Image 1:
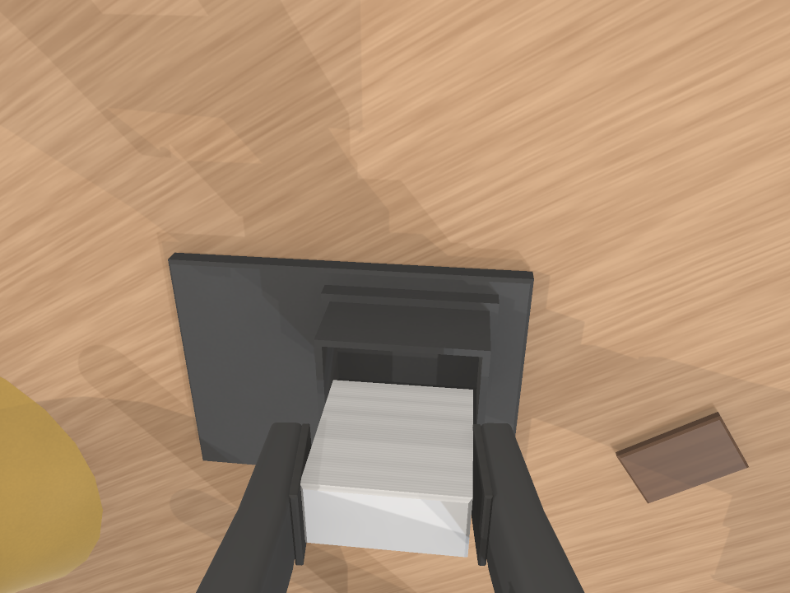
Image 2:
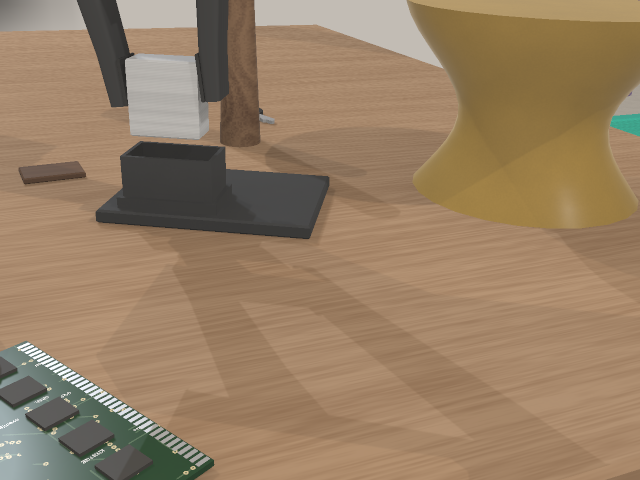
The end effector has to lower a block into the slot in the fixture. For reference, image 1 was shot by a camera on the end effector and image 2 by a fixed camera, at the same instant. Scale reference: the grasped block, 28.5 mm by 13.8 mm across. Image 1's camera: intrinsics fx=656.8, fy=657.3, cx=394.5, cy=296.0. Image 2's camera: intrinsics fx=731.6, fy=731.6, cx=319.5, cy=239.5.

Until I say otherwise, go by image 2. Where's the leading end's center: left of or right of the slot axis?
Left
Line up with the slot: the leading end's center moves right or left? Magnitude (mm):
1.1 mm right
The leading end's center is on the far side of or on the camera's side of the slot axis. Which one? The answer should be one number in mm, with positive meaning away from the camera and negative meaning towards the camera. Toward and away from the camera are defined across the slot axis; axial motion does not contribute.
0.2
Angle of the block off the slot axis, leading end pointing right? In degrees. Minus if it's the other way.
0.1
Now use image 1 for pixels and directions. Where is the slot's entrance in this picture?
[400, 389]
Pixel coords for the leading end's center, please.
[402, 410]
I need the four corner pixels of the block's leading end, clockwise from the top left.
[337, 381], [469, 390], [466, 438], [339, 428]
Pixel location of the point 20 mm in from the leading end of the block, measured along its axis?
[391, 478]
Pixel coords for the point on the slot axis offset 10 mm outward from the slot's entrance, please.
[395, 418]
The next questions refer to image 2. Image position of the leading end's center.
[170, 133]
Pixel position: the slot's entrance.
[174, 151]
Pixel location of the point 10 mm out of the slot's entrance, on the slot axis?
[172, 127]
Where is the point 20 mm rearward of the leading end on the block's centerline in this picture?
[167, 84]
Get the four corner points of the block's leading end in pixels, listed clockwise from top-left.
[132, 135], [143, 128], [207, 132], [198, 140]
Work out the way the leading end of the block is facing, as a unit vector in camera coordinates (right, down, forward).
[-0.03, 0.92, 0.40]
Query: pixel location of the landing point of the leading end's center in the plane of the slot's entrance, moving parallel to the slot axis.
[171, 151]
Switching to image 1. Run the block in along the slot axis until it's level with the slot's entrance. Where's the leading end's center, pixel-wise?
[405, 389]
